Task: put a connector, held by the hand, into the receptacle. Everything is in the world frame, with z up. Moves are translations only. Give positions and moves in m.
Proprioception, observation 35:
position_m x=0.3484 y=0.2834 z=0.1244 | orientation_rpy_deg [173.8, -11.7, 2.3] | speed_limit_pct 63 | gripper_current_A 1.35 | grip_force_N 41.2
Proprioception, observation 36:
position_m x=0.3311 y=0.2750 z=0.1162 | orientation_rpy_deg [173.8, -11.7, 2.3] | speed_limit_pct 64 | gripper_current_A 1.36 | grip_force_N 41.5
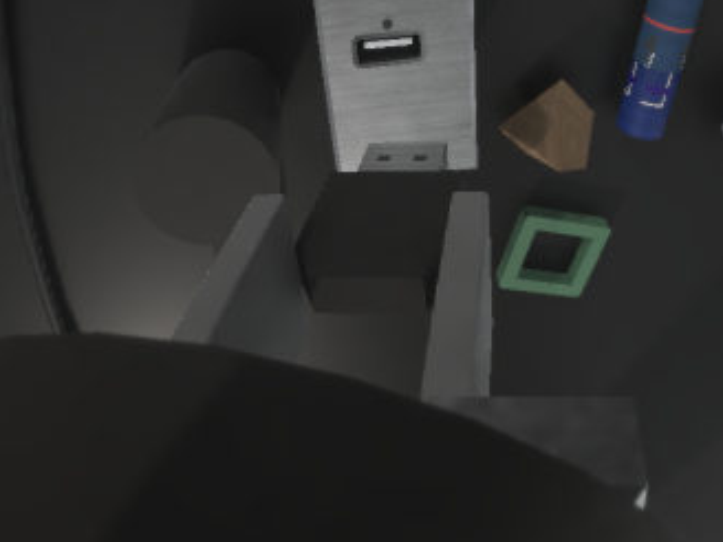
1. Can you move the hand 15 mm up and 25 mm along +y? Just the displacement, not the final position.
x=0.0000 y=0.0250 z=0.0150
